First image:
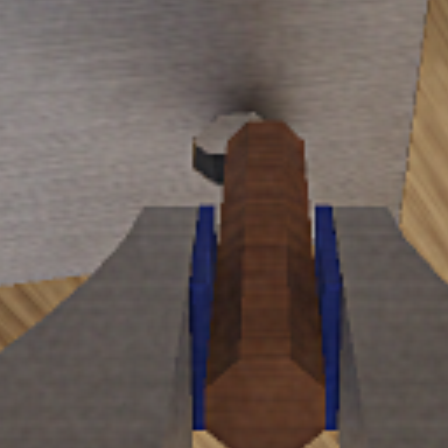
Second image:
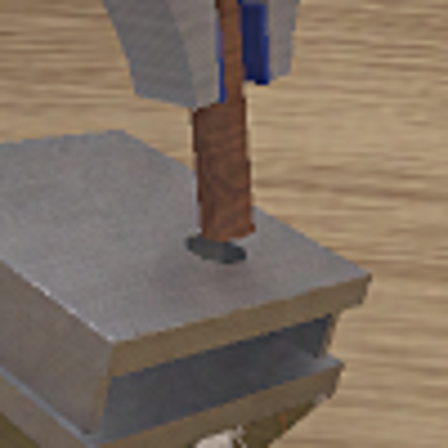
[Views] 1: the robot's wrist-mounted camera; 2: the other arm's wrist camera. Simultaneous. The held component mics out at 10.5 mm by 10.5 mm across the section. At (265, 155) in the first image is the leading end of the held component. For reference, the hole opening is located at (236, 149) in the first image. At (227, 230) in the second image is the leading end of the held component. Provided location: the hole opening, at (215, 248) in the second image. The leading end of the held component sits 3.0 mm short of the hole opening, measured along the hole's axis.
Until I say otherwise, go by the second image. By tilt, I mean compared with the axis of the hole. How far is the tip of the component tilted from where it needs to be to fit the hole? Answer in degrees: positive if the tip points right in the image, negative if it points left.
+17°
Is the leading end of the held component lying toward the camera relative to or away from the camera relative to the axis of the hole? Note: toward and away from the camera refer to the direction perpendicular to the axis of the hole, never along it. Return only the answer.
away
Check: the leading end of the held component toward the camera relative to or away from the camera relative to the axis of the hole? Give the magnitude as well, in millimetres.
3.3 mm away
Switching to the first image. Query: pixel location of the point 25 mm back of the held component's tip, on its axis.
(265, 251)
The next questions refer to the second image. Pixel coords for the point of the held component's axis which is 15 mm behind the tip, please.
(222, 158)
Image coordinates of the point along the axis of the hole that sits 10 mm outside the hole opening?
(227, 202)
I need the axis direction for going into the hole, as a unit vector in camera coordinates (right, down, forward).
[-0.22, 0.88, 0.42]
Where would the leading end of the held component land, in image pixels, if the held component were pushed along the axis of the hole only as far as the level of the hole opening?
(224, 244)
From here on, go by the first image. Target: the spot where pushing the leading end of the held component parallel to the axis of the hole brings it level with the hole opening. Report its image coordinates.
(260, 141)
